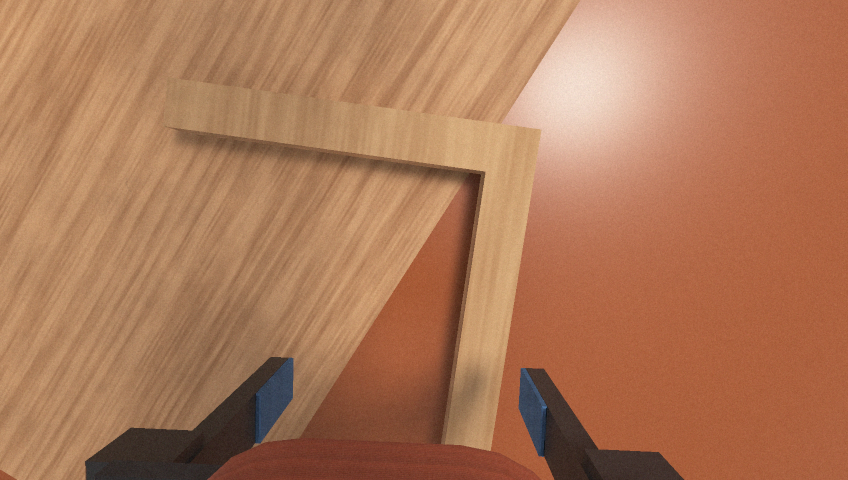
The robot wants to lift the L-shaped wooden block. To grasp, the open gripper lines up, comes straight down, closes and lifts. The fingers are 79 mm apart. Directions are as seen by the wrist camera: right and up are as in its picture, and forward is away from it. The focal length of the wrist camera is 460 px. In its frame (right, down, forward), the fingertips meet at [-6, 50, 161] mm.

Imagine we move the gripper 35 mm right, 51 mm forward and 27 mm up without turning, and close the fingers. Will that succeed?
Yes

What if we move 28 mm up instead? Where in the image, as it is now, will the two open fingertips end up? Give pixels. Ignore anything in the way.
[292, 297] and [518, 307]

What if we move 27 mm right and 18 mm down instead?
[369, 427] and [595, 438]
